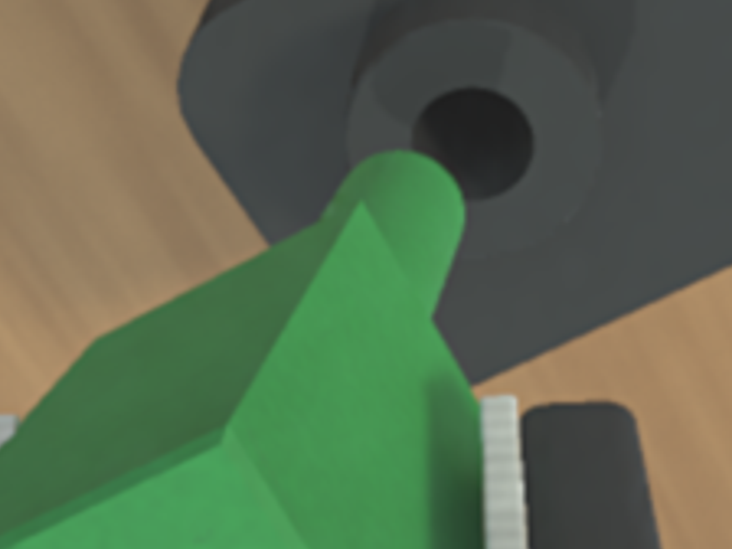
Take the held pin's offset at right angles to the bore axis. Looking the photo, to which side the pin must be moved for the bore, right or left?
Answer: Right
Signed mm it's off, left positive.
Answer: 5.7 mm
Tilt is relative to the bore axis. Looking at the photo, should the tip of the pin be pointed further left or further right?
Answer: It should be pointed further left.
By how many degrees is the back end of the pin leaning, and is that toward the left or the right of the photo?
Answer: 6°, toward the left.
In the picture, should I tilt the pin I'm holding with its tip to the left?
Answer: Yes
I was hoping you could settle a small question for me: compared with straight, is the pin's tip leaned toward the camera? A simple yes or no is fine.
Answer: No
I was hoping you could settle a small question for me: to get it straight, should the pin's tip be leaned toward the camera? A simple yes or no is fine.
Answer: Yes
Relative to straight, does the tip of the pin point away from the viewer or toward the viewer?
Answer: away
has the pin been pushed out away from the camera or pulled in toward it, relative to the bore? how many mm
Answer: pushed out away from the camera, 2.8 mm
